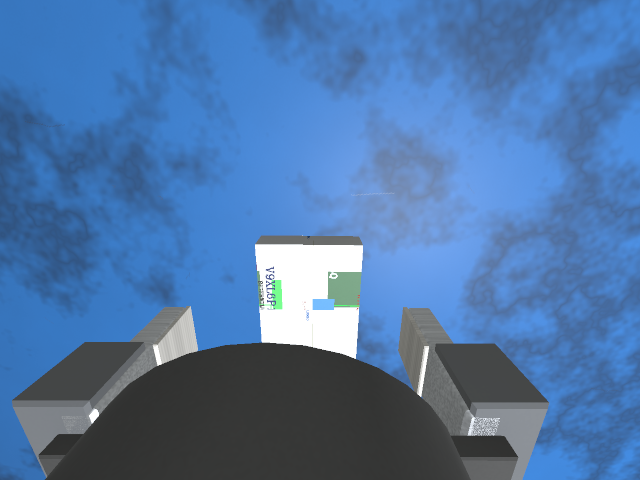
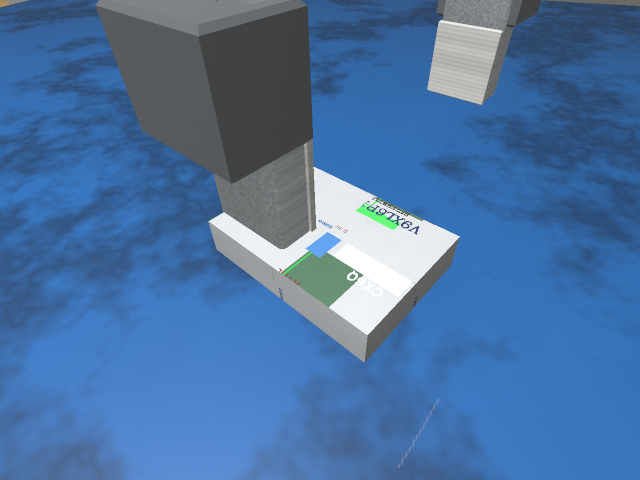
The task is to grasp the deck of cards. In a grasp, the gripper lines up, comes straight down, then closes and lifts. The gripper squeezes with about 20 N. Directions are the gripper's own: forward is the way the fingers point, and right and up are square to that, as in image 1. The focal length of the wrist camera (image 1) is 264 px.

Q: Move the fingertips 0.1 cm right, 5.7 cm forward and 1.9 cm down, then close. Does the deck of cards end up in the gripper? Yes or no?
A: Yes

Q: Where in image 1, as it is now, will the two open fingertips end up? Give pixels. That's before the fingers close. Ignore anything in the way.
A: [238, 299] and [374, 300]

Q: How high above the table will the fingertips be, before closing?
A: 0.9 cm

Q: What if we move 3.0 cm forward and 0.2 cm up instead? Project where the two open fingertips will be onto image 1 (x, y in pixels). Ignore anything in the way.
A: [218, 291] and [385, 292]

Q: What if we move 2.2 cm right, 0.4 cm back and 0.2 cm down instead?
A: [242, 337] and [454, 338]
